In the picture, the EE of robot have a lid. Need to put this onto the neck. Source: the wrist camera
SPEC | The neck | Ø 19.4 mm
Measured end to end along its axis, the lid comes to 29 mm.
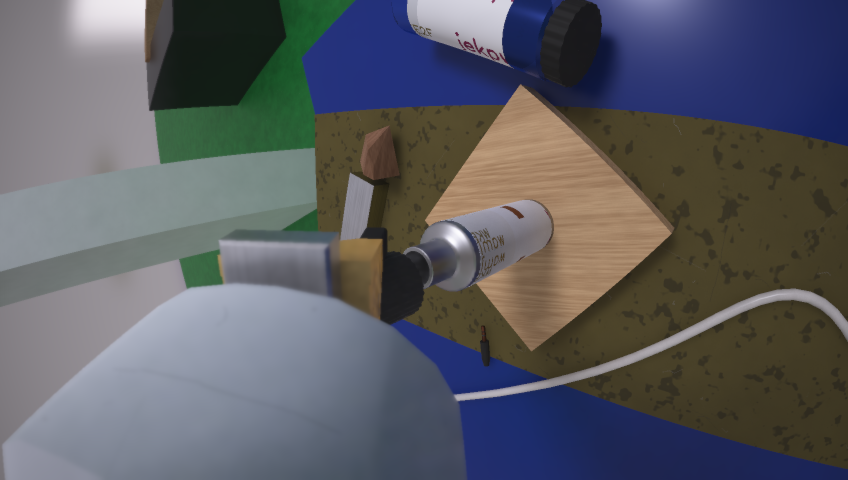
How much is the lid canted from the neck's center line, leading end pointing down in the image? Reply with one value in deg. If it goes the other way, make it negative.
0

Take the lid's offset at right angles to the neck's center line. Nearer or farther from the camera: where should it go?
farther

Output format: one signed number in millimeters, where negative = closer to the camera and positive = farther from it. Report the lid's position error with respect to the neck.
-5.5

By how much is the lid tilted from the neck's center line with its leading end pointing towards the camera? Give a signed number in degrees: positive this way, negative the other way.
0

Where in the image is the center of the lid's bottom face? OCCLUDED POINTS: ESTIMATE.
[399, 283]

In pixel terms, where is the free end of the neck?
[415, 268]

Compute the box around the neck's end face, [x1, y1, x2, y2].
[400, 247, 432, 289]

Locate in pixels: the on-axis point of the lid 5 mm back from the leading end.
[390, 287]

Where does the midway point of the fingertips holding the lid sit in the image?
[376, 285]

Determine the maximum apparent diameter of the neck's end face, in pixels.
44

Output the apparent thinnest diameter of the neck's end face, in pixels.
31

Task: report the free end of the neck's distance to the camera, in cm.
16.9 cm

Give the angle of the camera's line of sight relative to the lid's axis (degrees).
49

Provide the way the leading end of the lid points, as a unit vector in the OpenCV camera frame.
[0.65, -0.20, 0.73]

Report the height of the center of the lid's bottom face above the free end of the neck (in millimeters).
16.8

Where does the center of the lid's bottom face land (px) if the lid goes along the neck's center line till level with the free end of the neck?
[426, 272]

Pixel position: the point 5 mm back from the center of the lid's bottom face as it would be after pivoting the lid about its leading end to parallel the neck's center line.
[390, 287]
